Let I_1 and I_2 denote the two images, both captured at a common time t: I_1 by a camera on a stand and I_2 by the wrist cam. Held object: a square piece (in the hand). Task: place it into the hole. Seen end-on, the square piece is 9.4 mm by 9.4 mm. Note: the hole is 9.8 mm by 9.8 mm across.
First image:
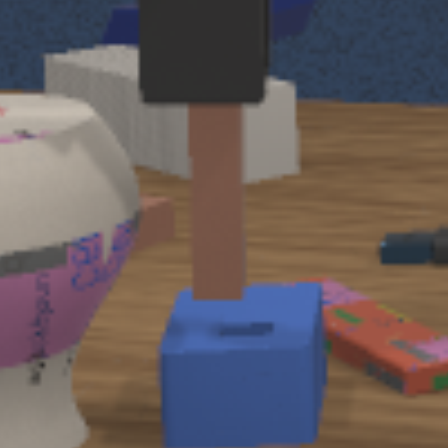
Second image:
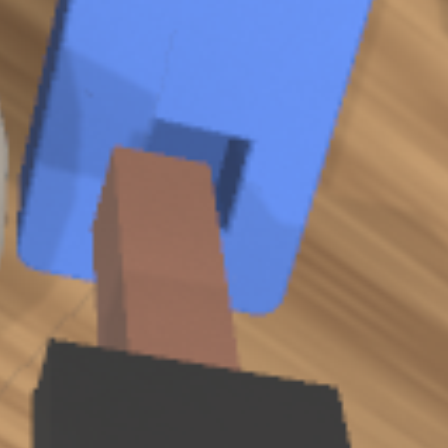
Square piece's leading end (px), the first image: [219, 289]
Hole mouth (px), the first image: [246, 328]
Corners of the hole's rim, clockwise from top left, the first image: [222, 323], [274, 320], [270, 334], [218, 336]
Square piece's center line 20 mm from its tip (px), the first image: [217, 190]
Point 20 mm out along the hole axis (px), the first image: [240, 225]
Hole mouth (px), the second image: [191, 177]
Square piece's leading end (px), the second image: [150, 196]
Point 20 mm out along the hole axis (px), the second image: [204, 258]
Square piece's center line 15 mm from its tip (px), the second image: [158, 284]
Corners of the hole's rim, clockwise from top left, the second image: [155, 121], [250, 142], [226, 231], [132, 211]
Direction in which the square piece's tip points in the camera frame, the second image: [-0.10, -0.64, 0.76]
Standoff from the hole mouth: 7.8 mm
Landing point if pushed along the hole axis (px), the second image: [146, 166]
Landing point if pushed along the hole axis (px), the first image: [221, 329]

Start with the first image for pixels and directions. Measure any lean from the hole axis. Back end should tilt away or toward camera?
away

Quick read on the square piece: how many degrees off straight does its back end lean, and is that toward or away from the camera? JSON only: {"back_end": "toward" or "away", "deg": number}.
{"back_end": "toward", "deg": 9}

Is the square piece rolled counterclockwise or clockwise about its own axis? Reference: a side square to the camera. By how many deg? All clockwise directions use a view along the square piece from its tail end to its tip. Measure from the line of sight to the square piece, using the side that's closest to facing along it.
Can't tell exactly from this view: probably between 24° clockwise and 17° counterclockwise. I'd look again from closer, or from another side.

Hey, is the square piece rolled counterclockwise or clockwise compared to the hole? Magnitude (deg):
0°

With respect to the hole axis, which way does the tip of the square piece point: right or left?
Left

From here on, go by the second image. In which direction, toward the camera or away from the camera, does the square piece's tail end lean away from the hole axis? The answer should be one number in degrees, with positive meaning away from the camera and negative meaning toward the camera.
10

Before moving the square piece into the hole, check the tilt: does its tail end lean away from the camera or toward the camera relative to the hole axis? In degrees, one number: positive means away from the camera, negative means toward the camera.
10
